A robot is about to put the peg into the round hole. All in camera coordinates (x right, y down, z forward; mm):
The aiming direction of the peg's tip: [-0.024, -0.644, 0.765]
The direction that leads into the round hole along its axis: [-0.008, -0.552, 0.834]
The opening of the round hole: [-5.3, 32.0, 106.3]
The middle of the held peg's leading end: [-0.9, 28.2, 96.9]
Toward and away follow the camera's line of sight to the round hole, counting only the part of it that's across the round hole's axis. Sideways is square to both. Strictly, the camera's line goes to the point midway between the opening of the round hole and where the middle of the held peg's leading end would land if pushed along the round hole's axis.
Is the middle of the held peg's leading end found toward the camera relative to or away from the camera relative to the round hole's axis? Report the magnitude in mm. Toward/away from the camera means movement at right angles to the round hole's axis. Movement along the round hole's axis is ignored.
toward, 8 mm
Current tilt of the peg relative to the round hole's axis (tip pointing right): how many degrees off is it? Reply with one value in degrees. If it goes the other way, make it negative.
-1
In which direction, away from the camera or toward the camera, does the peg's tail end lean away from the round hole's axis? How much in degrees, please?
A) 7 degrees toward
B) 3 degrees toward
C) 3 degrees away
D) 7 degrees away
D
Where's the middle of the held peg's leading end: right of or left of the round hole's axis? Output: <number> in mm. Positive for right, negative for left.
+4
